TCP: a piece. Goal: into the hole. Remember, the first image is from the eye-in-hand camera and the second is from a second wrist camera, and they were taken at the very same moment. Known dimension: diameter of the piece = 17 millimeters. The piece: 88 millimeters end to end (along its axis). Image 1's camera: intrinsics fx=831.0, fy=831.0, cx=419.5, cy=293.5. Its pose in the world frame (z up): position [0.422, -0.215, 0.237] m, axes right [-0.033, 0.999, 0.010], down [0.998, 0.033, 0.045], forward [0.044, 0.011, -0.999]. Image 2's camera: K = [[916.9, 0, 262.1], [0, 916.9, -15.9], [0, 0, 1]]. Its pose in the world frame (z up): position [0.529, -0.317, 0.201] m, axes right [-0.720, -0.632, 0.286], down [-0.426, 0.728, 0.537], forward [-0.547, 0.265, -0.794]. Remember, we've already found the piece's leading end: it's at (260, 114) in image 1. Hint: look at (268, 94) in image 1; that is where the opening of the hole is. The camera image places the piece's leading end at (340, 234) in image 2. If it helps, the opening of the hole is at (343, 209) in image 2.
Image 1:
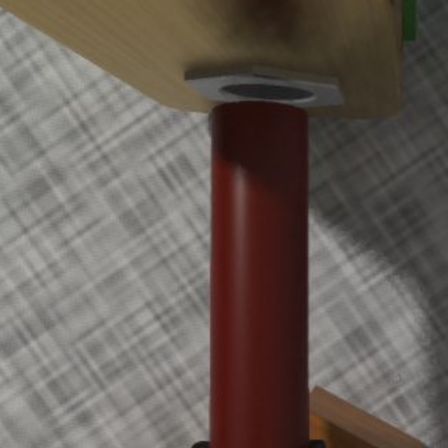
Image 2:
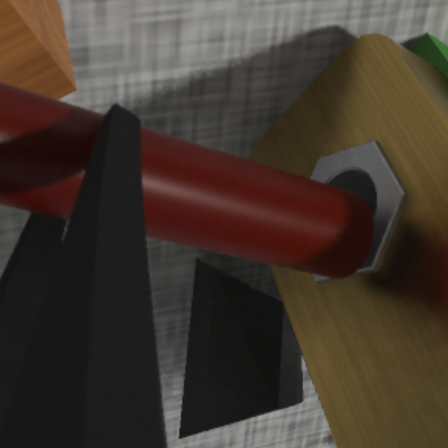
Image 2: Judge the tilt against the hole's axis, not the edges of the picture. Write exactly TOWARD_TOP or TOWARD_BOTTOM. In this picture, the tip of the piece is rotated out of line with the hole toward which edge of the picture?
TOWARD_TOP

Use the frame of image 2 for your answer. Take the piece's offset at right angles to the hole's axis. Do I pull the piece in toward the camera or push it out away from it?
Push it out away from the camera, 7.2 mm.

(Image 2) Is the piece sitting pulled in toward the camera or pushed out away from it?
Pulled in toward the camera, 7.2 mm.

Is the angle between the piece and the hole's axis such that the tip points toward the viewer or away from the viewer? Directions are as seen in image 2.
Away

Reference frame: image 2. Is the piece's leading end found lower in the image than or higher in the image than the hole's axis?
Lower
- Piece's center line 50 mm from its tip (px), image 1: (259, 397)
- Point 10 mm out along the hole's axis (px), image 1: (267, 147)
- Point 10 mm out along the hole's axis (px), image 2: (310, 194)
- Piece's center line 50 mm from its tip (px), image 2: (139, 180)
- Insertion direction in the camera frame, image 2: [0.72, 0.43, 0.55]
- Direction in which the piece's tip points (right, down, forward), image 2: [0.71, 0.34, 0.61]
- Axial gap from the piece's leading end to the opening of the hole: 5.2 mm
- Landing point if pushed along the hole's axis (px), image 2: (358, 241)
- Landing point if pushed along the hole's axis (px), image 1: (261, 84)
